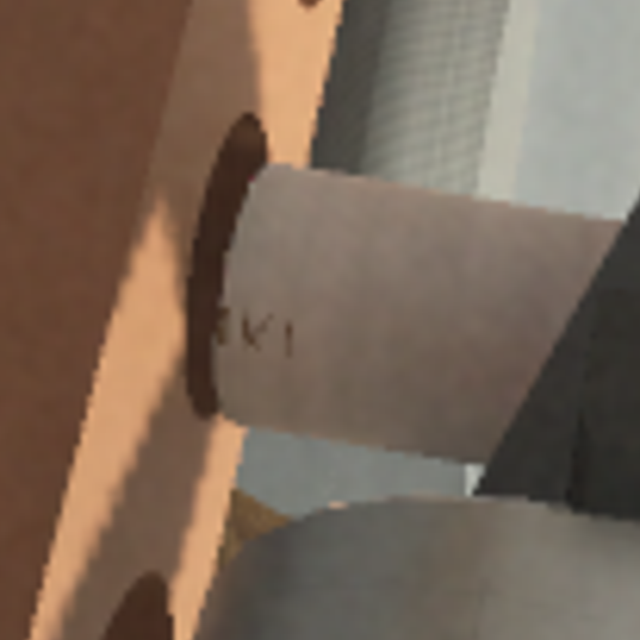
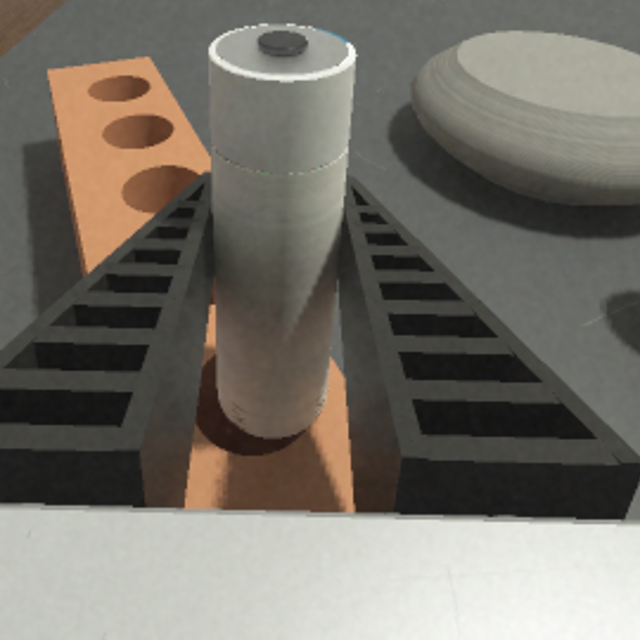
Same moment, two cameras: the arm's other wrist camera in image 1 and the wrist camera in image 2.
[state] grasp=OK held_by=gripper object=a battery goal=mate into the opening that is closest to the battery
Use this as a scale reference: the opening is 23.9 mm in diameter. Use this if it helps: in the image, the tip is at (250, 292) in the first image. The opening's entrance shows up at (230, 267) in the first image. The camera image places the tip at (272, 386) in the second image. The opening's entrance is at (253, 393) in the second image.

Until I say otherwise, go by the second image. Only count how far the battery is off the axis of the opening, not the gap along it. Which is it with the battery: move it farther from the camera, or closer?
Move it closer to the camera, 0.8 mm.
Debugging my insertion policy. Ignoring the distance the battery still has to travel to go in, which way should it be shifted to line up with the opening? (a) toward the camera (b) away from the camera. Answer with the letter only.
a
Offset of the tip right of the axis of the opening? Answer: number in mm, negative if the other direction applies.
+3.6
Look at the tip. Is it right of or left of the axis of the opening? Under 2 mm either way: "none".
right
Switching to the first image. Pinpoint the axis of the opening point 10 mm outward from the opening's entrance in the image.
(357, 288)
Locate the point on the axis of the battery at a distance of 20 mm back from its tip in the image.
(496, 335)
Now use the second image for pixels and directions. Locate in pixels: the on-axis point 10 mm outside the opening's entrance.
(254, 356)
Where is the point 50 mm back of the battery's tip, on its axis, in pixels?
(278, 165)
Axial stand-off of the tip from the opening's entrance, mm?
1.1 mm
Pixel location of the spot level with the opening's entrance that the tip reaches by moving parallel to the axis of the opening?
(272, 390)
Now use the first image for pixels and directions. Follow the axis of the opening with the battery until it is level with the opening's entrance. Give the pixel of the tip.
(237, 290)
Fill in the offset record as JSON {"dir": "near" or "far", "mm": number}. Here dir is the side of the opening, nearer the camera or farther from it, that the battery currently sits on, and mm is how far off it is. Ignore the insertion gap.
{"dir": "far", "mm": 3.2}
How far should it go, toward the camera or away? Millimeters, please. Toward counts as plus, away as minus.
+3.2 mm
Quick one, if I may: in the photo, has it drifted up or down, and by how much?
Down, 1.7 mm
